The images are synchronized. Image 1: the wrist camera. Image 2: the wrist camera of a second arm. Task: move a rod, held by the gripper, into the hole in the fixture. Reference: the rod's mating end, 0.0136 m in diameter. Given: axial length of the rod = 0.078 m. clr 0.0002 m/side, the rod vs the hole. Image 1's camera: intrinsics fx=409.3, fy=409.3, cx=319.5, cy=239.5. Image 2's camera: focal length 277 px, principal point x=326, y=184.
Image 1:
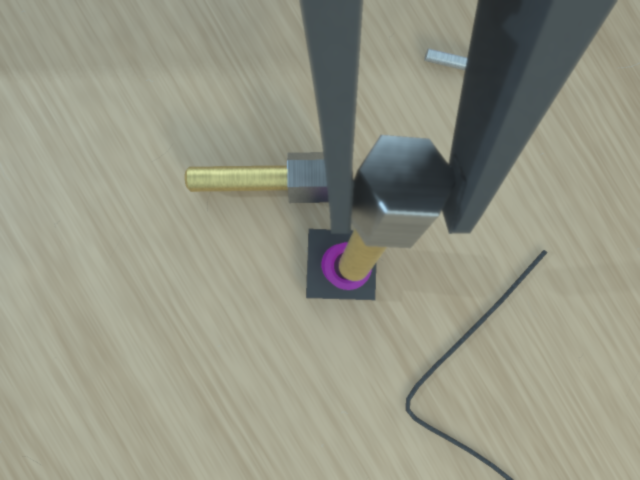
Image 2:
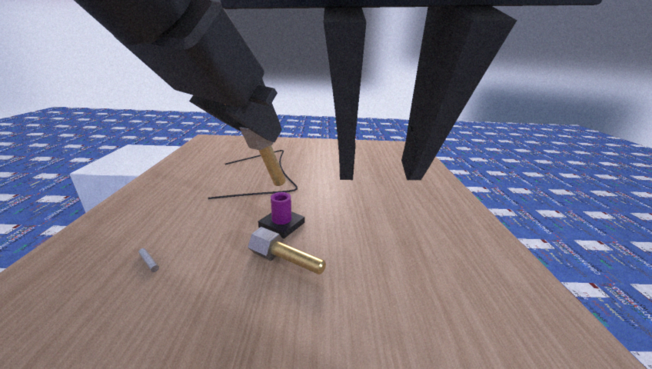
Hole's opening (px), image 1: x=348, y=266
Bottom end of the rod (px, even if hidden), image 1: x=353, y=267
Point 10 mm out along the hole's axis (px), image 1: x=350, y=266
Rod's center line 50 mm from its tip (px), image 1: x=382, y=218
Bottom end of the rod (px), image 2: x=280, y=182
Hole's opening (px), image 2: x=280, y=196
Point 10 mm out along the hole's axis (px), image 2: x=280, y=189
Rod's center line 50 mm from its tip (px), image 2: x=264, y=146
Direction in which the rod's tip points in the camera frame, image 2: [0.20, 0.72, 0.66]
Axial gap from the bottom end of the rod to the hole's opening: 17.6 mm
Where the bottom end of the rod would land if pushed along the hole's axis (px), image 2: x=280, y=196
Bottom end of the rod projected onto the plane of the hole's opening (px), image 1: x=348, y=266

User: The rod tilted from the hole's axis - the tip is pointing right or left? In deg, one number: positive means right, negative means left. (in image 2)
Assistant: 16.2

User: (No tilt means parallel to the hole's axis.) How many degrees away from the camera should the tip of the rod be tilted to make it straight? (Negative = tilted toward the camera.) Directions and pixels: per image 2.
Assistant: -13.5°
